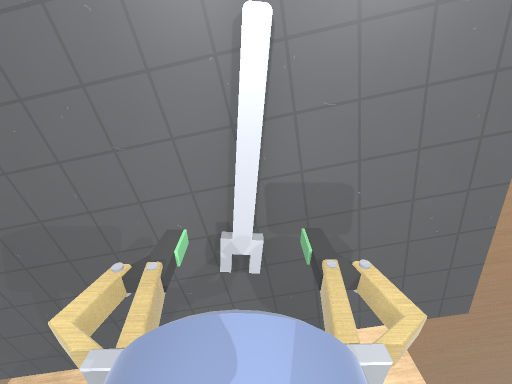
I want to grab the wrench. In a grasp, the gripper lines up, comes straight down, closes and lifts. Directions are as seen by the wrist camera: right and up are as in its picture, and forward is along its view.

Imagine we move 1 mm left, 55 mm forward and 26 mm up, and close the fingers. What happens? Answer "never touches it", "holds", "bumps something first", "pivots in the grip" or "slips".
never touches it
